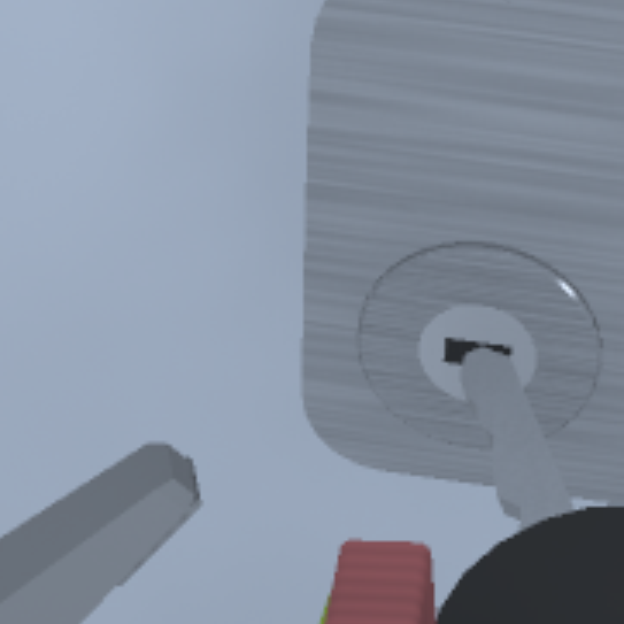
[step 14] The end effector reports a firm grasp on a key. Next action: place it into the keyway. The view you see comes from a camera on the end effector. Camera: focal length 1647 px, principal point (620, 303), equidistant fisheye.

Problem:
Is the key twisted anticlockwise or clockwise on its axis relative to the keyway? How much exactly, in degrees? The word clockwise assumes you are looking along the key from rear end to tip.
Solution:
anticlockwise, 21 degrees

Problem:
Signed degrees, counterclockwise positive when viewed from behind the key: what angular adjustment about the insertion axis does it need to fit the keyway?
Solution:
-21

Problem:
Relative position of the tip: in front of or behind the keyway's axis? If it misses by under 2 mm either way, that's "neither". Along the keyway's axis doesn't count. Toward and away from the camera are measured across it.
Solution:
neither
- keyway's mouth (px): (477, 354)
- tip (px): (477, 359)
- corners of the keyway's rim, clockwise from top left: (445, 337), (511, 346), (509, 371), (443, 362)
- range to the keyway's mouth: 16.8 cm

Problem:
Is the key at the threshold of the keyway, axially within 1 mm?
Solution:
yes
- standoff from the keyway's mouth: 0.6 mm
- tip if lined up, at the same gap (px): (476, 357)
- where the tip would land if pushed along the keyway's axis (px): (478, 355)
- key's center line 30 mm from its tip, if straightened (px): (433, 555)
